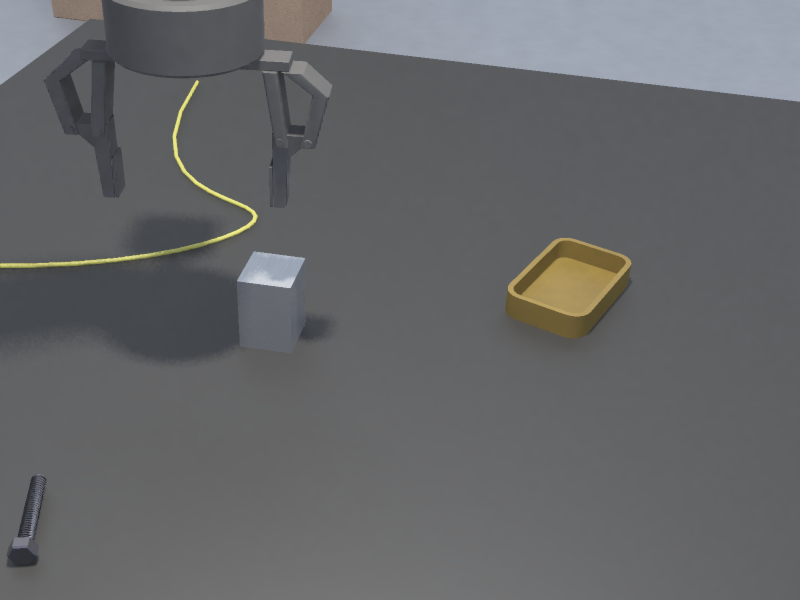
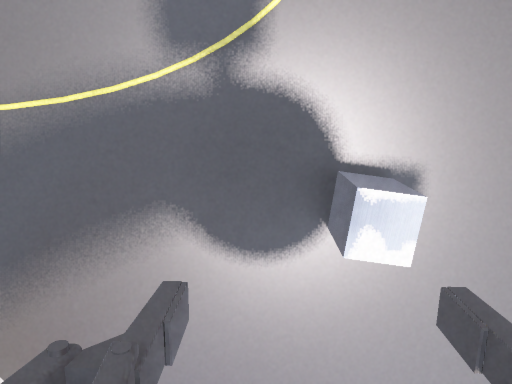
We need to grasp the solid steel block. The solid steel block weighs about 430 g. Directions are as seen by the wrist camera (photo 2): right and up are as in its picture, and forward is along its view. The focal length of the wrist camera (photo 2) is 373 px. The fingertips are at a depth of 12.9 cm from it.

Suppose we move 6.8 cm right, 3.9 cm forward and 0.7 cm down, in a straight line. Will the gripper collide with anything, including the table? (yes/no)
no
